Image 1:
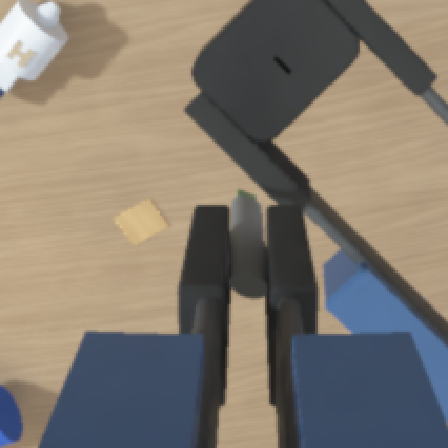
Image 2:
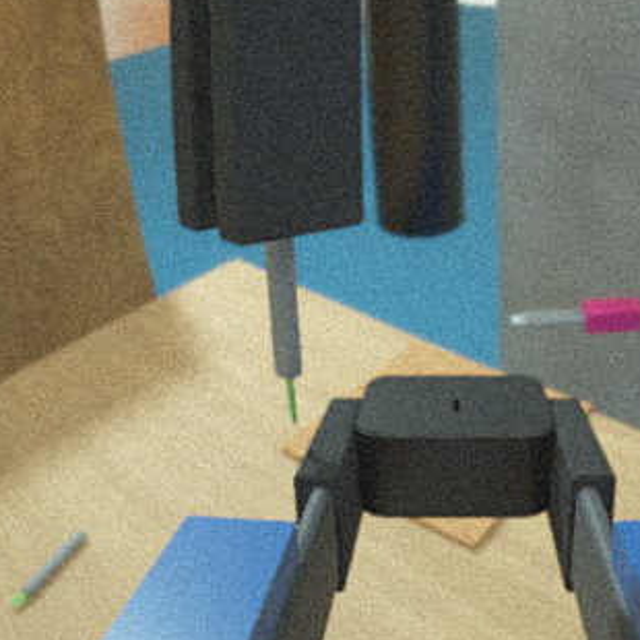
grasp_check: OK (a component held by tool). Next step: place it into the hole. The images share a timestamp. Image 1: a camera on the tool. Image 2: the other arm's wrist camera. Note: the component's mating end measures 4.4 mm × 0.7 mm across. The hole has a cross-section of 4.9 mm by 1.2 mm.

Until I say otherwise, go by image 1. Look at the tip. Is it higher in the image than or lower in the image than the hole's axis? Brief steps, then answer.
Tip at [246, 193], hole at [282, 65]
Gap along the axis ≈ 4.1 mm
Pushed straight in, it lands at [246, 187]
Its miss has a component of 122.8 px down in the image
Scale that way ≈ 4.46 px/mm
Offset = 122.8 / 4.46 = 27.5 mm
=> lower
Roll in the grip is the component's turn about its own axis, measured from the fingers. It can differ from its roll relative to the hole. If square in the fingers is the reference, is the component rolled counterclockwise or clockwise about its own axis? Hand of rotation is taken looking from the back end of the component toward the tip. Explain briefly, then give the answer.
Across its tip, its midline runs from [237, 189] to [255, 197]
Square in the fingers, that would run from [236, 193] to [256, 193]
So it's rolled about 23° clockwise
=> clockwise
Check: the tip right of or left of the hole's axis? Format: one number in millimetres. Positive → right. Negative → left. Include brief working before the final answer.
Tip at [246, 193], hole at [282, 65]
Gap along the axis ≈ 4.1 mm
Pushed straight in, it lands at [246, 187]
Its miss has a component of 35.4 px left
Scale that way ≈ 4.56 px/mm
Offset = 35.4 / 4.56 = 7.8 mm
=> -7.8
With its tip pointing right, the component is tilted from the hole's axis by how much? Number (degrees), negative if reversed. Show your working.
Tip at [246, 193]
30 mm back along its center line: [247, 247]
If it were straight, that would be at [245, 245]
The difference has a component of 2.1 px right
At about 5.52 px/mm, that's 2.1 / 5.52 = 0.4 mm
Its back end leans asin(0.4 / 30) = 1° that way, so its tip points left
=> -1
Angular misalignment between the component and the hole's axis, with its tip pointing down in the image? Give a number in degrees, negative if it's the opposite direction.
-1
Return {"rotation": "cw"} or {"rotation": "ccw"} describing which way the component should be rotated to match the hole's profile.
{"rotation": "cw"}
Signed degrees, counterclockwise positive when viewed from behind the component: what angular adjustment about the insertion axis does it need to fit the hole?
-21
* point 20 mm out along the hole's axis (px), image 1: [287, 81]
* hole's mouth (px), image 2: [456, 405]
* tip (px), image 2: [292, 418]
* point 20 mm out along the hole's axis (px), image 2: [456, 292]
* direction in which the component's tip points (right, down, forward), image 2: [0.00, 0.95, 0.30]
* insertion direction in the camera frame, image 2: [0.00, 0.96, 0.28]
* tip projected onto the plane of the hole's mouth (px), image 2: [295, 441]
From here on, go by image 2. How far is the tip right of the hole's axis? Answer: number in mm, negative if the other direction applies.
-26.4
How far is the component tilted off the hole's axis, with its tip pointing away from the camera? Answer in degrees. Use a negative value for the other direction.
1
